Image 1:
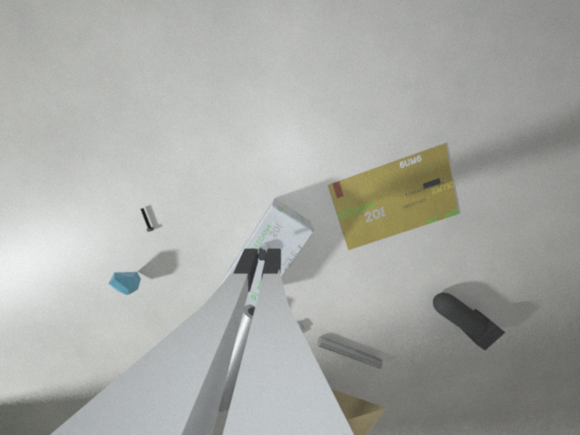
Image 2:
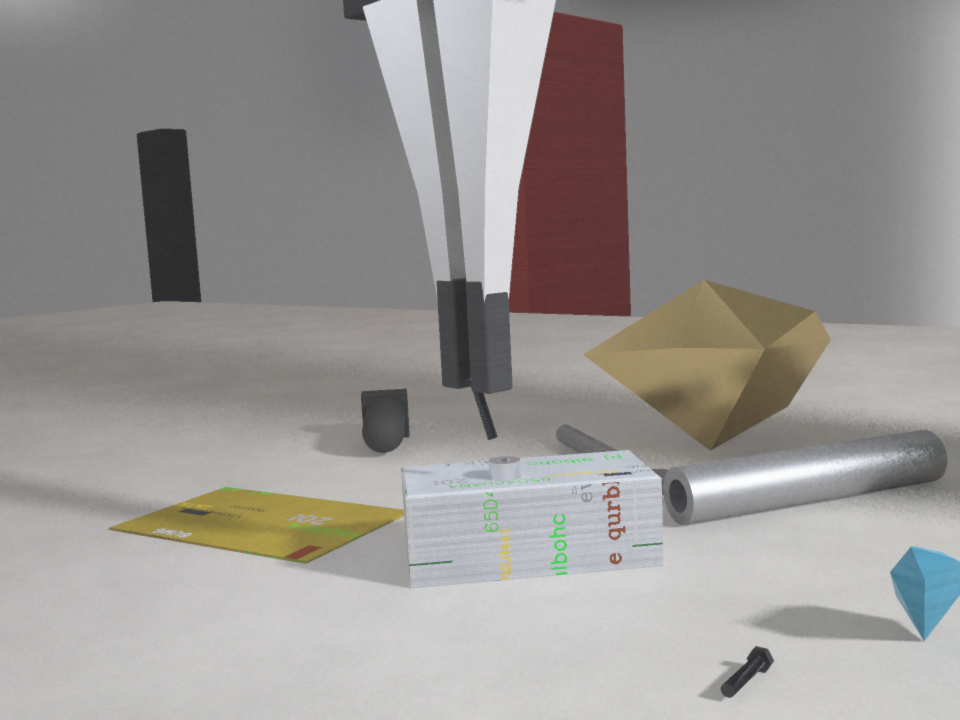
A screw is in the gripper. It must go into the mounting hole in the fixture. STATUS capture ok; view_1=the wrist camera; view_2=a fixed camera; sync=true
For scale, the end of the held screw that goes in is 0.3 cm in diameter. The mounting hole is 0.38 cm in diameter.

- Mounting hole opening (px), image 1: (263, 252)
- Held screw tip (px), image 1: (260, 250)
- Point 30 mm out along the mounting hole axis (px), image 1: (257, 274)
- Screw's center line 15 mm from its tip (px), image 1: (262, 255)
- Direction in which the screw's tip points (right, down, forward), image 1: [-0.16, -0.06, 0.99]
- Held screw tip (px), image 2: (492, 438)
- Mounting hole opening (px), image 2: (504, 460)
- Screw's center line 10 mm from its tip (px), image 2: (481, 403)
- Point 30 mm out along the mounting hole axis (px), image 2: (499, 353)
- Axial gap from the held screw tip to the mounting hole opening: 7.1 mm
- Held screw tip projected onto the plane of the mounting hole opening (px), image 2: (494, 463)
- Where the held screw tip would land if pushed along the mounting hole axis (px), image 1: (262, 245)
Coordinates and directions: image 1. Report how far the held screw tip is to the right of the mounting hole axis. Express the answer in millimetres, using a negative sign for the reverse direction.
-1.8
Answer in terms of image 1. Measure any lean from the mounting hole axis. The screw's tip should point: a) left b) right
b
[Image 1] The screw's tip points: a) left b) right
a
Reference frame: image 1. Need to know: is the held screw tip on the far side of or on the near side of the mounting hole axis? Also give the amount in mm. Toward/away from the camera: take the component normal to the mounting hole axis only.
Near side, 4.0 mm
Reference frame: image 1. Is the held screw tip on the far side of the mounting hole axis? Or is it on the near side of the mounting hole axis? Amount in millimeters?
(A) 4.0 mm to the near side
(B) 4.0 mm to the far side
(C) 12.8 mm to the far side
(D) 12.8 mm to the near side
A
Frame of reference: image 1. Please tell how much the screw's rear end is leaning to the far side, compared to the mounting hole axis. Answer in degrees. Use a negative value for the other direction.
-13
